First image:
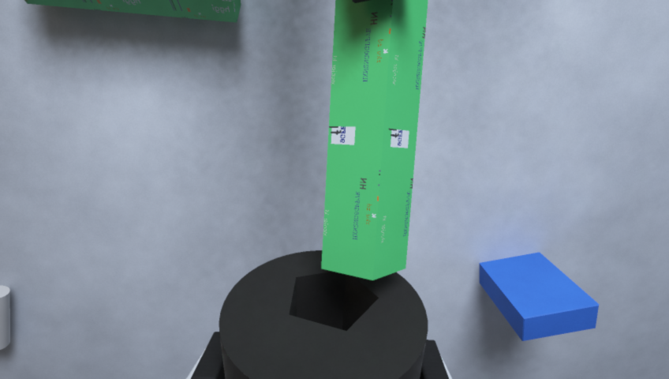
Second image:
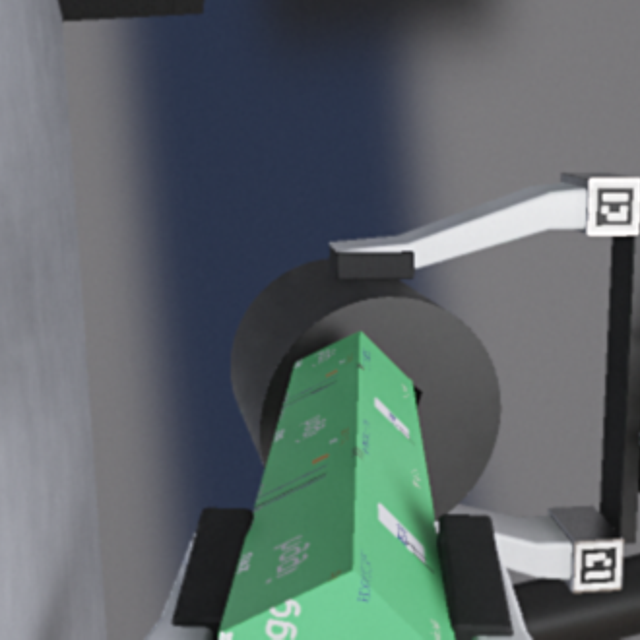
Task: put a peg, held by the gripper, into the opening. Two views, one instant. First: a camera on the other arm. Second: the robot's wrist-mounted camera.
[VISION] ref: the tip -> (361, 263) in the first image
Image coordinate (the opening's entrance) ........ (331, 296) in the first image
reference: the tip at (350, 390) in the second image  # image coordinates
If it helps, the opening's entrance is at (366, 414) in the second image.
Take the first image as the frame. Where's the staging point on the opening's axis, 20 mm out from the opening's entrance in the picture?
(332, 249)
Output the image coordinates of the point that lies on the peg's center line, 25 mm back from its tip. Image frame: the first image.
(365, 197)
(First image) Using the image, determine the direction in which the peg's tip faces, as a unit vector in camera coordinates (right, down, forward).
[-0.06, 0.99, 0.12]
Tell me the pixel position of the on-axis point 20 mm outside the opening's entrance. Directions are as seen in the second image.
(388, 442)
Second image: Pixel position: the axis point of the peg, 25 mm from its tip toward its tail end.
(348, 423)
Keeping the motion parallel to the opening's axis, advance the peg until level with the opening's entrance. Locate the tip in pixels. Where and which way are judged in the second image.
(341, 379)
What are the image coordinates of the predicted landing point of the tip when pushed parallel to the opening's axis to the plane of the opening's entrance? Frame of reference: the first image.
(359, 284)
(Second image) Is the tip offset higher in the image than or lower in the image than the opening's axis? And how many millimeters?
10.8 mm higher
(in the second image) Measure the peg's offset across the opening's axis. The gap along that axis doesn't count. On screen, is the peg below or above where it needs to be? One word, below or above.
above
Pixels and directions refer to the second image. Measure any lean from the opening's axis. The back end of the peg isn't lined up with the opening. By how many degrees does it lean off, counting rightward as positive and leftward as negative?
-17°
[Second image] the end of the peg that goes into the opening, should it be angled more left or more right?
left
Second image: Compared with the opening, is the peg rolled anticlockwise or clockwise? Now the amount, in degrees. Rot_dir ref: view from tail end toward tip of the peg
8 deg clockwise
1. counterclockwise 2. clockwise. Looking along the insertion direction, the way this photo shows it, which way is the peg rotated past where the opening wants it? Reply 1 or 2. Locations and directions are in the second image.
2
